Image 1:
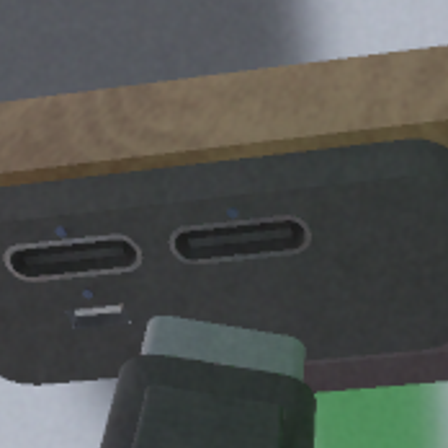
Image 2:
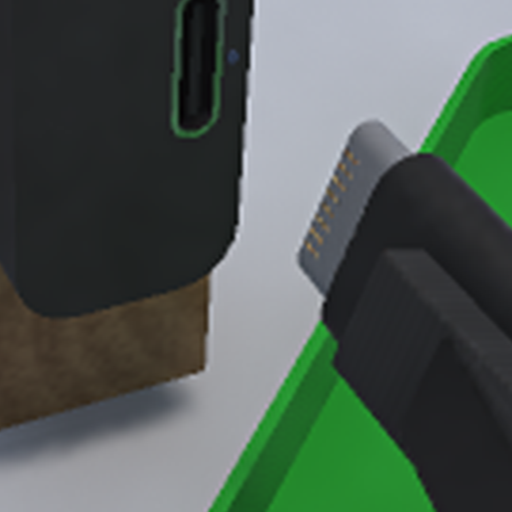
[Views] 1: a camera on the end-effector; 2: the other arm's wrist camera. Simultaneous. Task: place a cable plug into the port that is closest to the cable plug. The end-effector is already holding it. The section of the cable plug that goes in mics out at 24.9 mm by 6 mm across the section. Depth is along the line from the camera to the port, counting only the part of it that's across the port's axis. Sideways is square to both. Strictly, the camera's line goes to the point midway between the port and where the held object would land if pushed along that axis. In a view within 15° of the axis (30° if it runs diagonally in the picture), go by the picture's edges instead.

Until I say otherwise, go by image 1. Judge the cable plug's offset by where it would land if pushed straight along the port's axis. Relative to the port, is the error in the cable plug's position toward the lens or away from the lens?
Toward the lens
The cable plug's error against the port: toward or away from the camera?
Toward
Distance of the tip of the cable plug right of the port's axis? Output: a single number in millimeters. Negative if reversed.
0.7
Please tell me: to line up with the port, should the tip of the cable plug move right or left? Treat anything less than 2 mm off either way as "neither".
neither
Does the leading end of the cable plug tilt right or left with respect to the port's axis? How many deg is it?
Left, 1°
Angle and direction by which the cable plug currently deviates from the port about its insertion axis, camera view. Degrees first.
19° clockwise
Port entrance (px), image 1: (240, 240)
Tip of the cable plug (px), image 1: (227, 339)
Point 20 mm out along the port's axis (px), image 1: (228, 306)
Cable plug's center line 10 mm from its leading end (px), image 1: (220, 383)
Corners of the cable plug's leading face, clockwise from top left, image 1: (148, 311), (306, 338), (300, 365), (148, 340)
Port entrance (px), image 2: (197, 63)
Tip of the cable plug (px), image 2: (340, 195)
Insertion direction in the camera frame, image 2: [-0.38, -0.48, 0.79]
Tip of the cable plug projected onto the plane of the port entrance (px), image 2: (224, 71)
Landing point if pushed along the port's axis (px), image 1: (247, 216)
